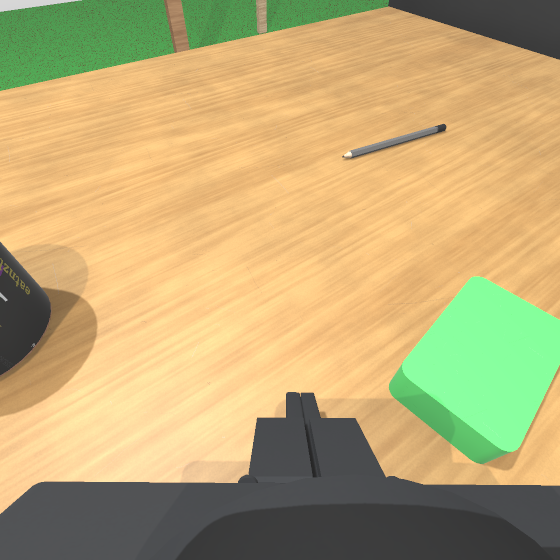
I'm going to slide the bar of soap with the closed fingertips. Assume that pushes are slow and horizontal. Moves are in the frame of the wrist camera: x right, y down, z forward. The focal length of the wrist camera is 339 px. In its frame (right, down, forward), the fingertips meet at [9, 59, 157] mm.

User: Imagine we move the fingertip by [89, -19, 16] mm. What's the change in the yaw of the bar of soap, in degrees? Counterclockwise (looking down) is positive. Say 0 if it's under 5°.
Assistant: 0

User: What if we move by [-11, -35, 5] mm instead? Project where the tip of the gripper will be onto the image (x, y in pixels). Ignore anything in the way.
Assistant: [275, 331]
